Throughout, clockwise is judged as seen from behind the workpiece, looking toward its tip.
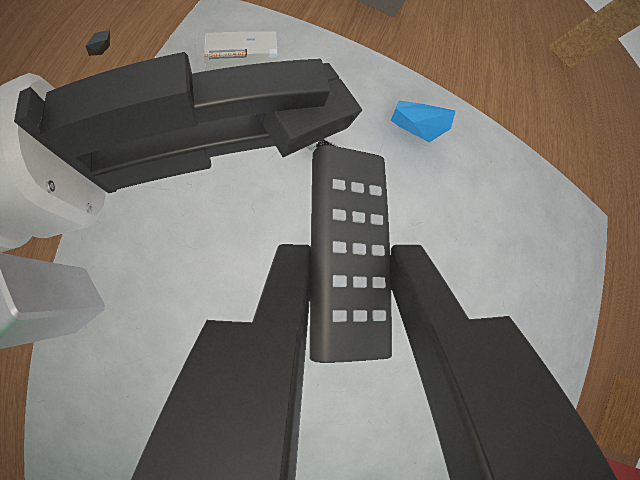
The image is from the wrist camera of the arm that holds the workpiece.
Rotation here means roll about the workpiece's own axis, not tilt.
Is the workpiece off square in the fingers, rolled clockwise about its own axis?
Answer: Yes
